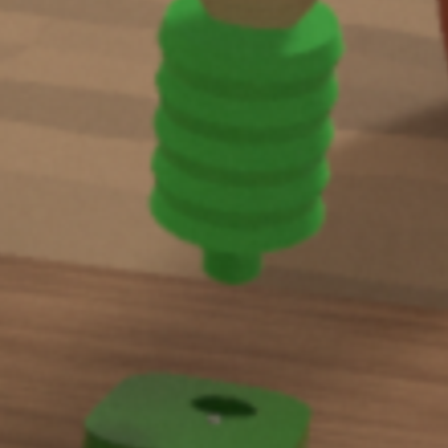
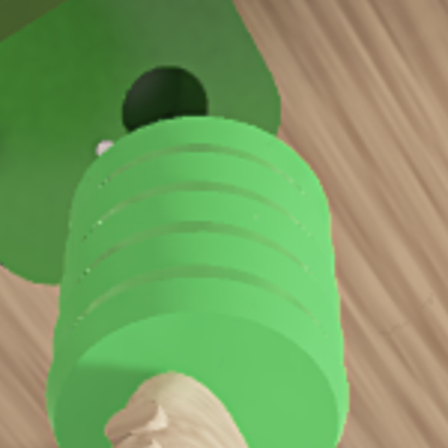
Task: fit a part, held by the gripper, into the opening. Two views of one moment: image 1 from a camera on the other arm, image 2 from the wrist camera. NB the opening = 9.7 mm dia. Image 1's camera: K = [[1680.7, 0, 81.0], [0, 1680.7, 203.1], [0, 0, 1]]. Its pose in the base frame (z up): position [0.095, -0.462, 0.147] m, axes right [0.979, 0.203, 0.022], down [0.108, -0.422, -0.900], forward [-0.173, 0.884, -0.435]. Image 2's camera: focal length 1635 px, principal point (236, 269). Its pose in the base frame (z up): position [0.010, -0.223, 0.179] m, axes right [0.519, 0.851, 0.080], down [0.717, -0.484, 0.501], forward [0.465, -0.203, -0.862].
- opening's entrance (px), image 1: (224, 406)
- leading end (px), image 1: (231, 268)
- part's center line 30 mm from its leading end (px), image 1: (247, 77)
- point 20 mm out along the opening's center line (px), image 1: (240, 271)
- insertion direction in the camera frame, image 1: [-0.10, 0.98, 0.19]
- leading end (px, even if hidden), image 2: (200, 174)
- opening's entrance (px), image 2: (165, 110)
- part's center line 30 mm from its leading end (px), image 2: (197, 361)
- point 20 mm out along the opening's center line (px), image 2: (222, 168)
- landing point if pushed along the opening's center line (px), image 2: (144, 113)
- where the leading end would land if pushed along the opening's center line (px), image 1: (214, 409)
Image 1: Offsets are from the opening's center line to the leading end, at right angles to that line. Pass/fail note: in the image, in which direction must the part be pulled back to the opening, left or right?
Right
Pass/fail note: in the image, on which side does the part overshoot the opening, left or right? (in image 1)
Left
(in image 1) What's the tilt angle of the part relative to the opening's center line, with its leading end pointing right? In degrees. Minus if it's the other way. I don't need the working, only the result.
1
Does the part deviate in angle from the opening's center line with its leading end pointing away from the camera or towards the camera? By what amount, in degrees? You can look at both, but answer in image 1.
away, 21 degrees
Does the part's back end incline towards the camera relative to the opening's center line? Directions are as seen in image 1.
yes
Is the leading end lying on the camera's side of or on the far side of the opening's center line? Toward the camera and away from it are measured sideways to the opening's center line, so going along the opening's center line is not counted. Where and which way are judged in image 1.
camera's side
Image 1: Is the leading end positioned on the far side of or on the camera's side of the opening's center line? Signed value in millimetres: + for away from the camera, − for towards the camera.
-2.0
